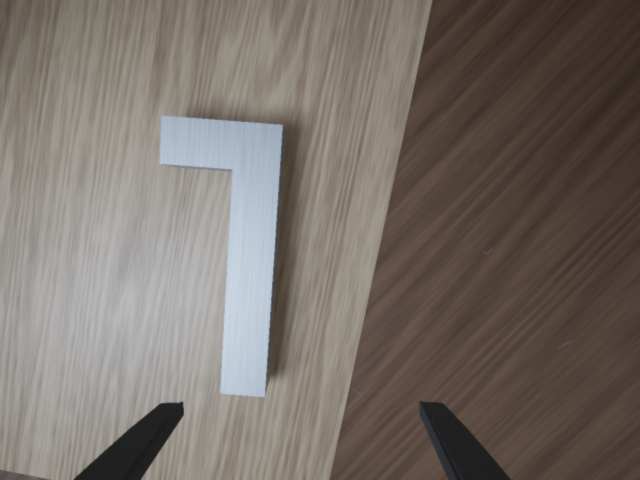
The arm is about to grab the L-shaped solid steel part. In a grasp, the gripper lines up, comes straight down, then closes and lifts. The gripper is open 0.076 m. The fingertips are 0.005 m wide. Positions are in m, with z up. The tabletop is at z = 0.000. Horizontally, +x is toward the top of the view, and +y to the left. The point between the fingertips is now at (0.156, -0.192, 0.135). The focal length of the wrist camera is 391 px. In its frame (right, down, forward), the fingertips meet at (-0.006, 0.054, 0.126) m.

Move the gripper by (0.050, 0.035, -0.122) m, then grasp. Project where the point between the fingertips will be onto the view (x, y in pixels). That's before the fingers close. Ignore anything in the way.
(257, 228)

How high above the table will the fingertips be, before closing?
0.013 m

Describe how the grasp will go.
It's held firmly, and lifts cleanly.
